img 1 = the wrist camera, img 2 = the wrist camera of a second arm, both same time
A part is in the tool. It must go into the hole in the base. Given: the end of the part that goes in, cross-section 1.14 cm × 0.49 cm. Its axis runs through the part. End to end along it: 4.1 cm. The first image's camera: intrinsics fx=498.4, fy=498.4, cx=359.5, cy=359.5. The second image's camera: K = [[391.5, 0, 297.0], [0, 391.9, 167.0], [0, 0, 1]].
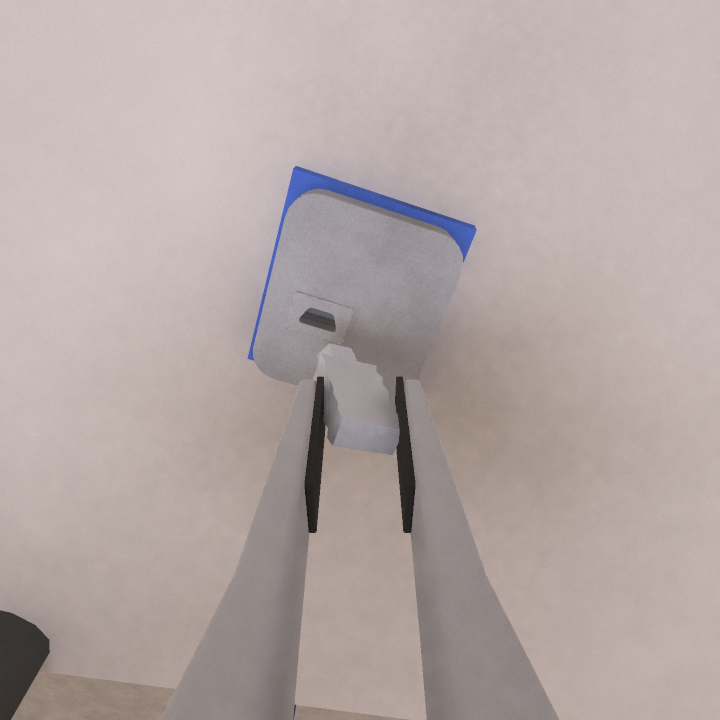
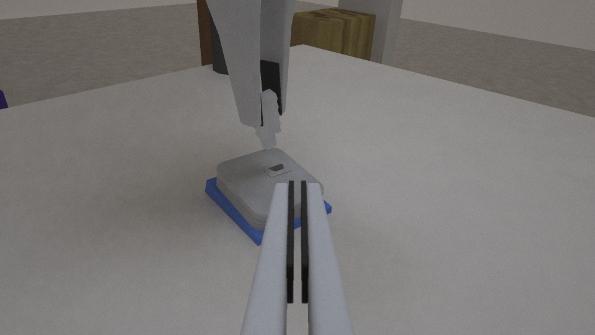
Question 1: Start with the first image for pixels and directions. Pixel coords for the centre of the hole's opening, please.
(319, 319)
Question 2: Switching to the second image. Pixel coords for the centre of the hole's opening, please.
(277, 167)
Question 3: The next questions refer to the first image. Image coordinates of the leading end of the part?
(337, 352)
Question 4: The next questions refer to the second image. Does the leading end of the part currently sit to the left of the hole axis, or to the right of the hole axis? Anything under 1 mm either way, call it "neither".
left
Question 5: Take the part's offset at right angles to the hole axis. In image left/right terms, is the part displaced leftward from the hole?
Yes
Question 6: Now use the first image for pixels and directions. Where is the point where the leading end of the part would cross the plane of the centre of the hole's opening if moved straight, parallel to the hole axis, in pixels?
(342, 326)
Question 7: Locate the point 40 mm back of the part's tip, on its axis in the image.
(367, 435)
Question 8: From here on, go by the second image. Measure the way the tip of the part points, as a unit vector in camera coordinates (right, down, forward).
[0.07, 0.71, 0.70]
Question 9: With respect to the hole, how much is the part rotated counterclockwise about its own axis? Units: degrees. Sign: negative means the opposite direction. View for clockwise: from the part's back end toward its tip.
-2
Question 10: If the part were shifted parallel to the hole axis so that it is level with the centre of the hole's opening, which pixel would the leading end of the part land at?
(268, 170)
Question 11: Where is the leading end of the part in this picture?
(270, 145)
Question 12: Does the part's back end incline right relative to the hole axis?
no
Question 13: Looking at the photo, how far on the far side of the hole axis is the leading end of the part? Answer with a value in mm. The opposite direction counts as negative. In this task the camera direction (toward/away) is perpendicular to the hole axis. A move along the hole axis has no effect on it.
-4.8
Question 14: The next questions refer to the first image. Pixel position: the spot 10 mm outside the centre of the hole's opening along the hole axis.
(315, 330)
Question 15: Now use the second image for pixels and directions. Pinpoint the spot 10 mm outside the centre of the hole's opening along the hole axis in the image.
(278, 156)
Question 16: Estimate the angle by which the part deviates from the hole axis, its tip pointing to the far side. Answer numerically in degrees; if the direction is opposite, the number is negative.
+9
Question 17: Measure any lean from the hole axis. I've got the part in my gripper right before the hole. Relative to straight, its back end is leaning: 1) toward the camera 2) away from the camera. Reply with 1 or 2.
1
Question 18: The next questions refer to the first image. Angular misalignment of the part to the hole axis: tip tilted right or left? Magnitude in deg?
left, 14°
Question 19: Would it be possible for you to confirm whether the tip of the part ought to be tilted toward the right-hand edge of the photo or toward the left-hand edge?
It ought to be tilted toward the right-hand edge.
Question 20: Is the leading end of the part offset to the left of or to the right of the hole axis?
right
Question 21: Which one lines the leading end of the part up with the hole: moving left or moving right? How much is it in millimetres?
left, 7.9 mm
